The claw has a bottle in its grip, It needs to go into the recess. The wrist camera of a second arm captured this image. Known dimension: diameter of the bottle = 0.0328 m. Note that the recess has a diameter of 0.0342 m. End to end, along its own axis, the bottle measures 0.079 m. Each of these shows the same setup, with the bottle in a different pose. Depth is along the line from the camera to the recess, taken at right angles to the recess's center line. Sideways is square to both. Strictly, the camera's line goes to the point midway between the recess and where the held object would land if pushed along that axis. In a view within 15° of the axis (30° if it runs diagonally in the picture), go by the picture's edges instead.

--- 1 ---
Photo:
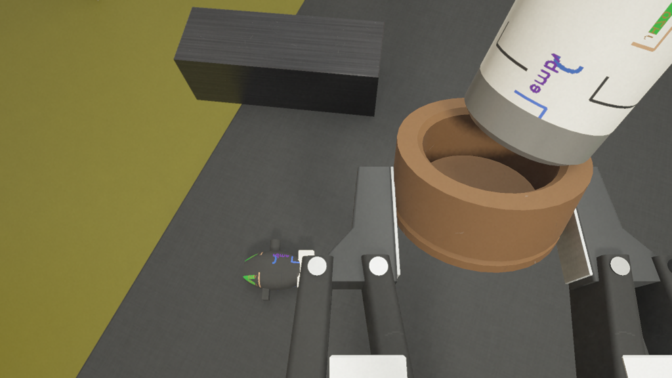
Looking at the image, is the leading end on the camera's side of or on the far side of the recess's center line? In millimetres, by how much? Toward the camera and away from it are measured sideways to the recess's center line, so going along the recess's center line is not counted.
far side, 4 mm
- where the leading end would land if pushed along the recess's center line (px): [516, 142]
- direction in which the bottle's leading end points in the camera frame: [-0.27, 0.72, 0.63]

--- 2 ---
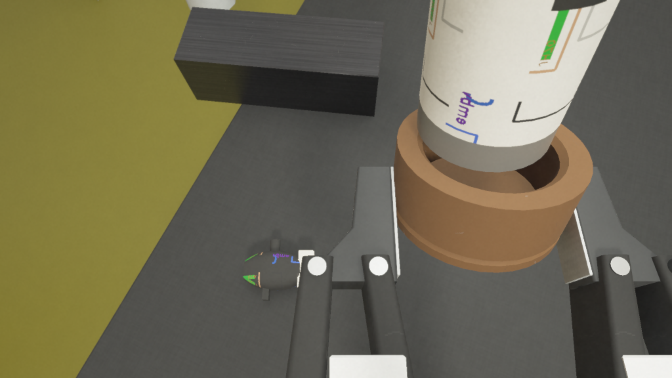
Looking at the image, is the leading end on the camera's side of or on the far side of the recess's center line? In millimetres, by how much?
far side, 1 mm
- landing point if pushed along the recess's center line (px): [478, 138]
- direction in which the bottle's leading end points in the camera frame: [0.06, 0.64, 0.77]

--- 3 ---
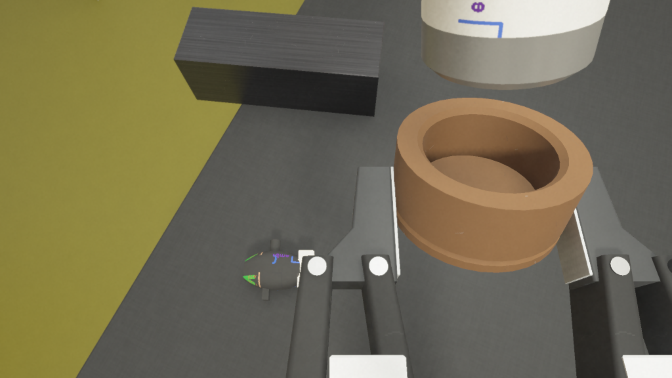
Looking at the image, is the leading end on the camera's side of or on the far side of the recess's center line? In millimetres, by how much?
camera's side, 6 mm
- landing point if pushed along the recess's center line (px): [474, 153]
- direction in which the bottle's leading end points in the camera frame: [0.12, 0.79, 0.61]

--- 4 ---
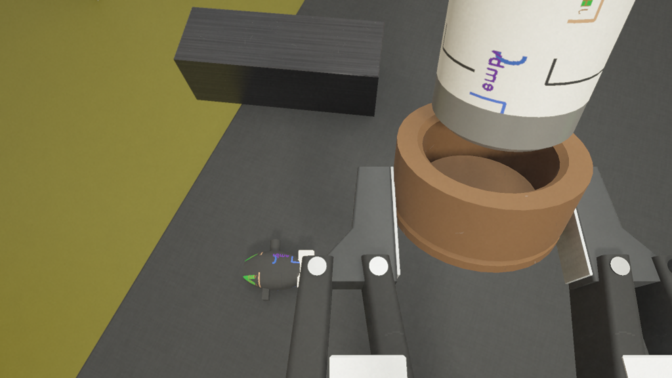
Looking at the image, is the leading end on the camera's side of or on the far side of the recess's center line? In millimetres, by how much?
0 mm
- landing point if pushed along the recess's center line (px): [490, 144]
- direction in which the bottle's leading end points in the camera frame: [0.01, 0.74, 0.67]

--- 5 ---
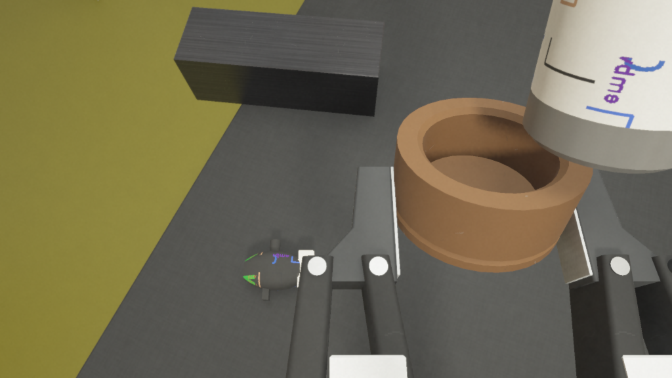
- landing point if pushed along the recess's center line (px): [583, 170]
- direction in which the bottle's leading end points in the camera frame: [0.02, 0.83, 0.56]

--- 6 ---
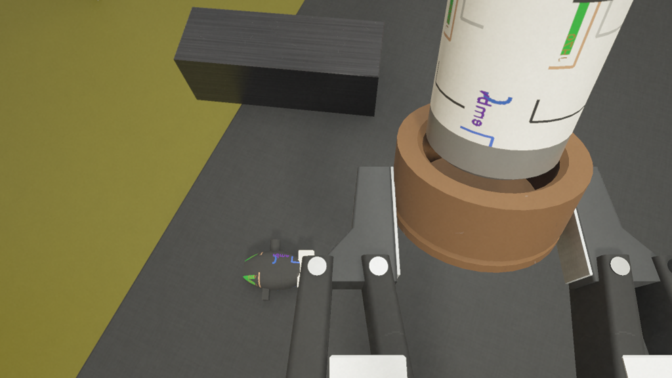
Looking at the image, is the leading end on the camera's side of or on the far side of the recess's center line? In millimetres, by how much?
0 mm
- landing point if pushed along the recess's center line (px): [489, 144]
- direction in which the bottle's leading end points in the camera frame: [0.01, 0.74, 0.67]
